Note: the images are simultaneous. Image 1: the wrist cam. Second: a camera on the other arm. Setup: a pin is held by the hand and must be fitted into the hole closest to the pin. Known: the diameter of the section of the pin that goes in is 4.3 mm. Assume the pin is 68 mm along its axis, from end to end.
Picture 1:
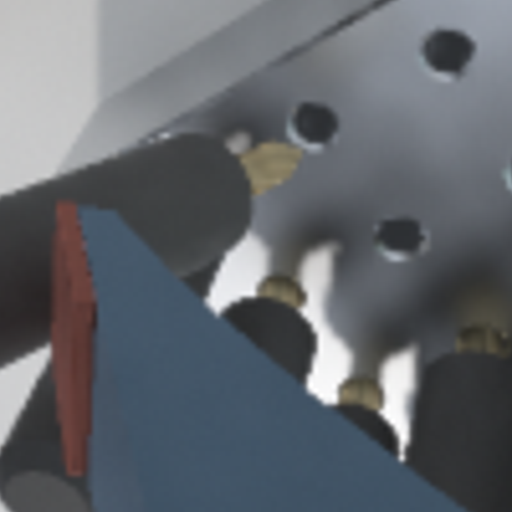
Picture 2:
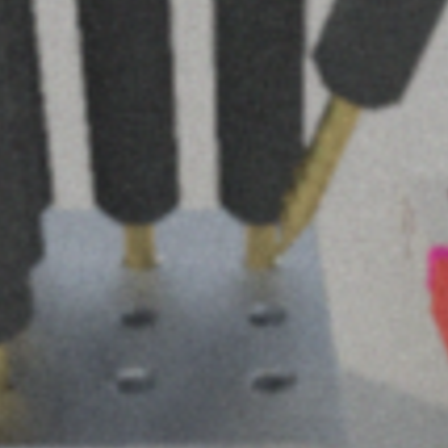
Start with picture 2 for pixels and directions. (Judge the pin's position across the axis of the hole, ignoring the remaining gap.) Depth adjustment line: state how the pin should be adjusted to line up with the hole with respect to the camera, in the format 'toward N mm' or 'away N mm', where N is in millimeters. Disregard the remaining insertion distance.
away 1.3 mm
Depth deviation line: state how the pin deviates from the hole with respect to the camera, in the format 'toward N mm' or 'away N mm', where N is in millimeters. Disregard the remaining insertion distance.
toward 1.3 mm
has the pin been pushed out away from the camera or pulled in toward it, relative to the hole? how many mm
pulled in toward the camera, 1.3 mm
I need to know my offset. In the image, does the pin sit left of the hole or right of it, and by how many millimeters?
Right of it, 1.5 mm
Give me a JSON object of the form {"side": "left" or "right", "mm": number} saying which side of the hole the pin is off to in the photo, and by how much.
{"side": "right", "mm": 1.5}
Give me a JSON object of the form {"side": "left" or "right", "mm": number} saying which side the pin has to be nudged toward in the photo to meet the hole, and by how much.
{"side": "left", "mm": 1.5}
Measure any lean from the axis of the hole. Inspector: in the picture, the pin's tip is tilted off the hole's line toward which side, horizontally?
Left
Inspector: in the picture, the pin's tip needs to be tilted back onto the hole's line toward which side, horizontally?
Right
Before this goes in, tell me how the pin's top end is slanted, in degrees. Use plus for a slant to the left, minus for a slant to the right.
-22°
